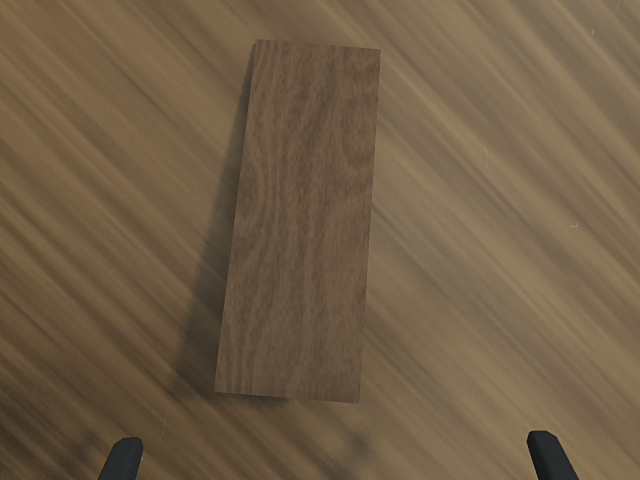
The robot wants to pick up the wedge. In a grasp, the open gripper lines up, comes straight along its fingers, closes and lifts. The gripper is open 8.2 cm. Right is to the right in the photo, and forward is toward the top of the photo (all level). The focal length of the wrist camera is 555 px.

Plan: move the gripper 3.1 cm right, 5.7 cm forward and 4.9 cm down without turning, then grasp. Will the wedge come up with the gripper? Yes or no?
No

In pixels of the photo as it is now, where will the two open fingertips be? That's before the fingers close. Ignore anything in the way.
[297, 169] and [587, 162]

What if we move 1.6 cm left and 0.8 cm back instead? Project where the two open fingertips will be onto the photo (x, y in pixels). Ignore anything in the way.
[70, 479] and [449, 473]

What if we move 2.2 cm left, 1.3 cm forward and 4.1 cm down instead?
[109, 324] and [399, 319]

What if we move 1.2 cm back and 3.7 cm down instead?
[187, 417] and [478, 412]

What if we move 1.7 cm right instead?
[220, 444] and [606, 437]

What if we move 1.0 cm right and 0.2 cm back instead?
[189, 454] and [573, 448]
